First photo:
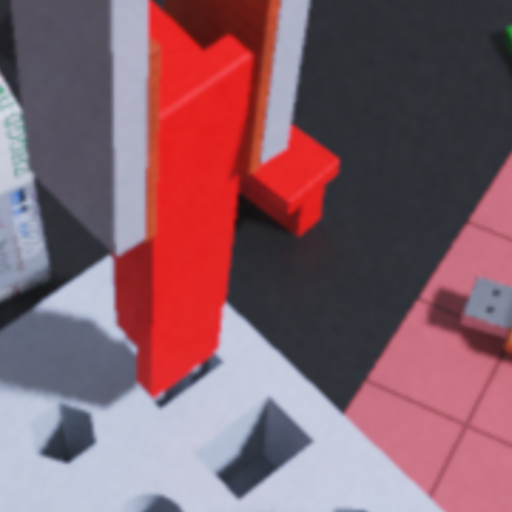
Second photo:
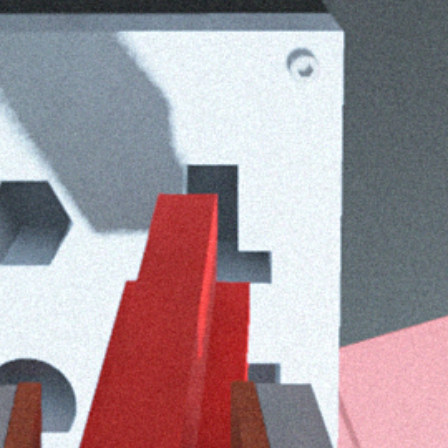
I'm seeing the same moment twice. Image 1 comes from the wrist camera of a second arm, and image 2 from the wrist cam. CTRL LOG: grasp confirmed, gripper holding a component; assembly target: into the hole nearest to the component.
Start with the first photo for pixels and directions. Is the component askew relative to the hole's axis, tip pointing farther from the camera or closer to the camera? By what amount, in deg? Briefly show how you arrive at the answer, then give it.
Tip at (158, 344)
50 mm back along its center line: (159, 211)
If it were straight, that would be at (148, 185)
The difference has a component of 24.7 px closer to the camera
At about 4.67 px/mm, that's 24.7 / 4.67 = 5.3 mm
Its rear end leans asin(5.3 / 50) = 6° that way, so its tip points farther from the camera
Answer: farther, 6°

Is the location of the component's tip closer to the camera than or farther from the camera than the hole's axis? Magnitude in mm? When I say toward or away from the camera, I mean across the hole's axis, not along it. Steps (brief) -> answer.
The first photo: tip at (158, 344), hole at (165, 358)
The second photo: tip at (187, 253), hole at (210, 224)
Let g be the gap along the axis, d the offset away from the first photo's camera, and s the offset to the right in the first photo
s ≈ -1.4 mm
In the first photo it looks 2.9 mm out along the axis: 0.53 g + 0.85 d = 2.9
In the second photo it looks 4.2 mm out along the axis: 0.22 g - 0.8 d + 0.55 s = 4.2
Solving: g = 10.7 mm, d = -3.3 mm
Answer: closer, 3.3 mm
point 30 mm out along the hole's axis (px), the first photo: (161, 275)
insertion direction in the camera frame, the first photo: [0.00, 0.43, 0.90]
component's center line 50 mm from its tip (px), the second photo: (160, 407)
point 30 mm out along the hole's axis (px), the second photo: (208, 276)
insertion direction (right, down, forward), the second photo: [0.07, -0.17, 0.98]
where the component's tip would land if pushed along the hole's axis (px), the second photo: (189, 235)
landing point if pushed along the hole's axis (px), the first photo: (159, 371)

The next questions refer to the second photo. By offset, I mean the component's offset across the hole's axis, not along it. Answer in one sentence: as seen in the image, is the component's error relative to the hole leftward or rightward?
Its error is leftward.

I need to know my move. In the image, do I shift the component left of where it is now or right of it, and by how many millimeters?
Right of it, 3.1 mm
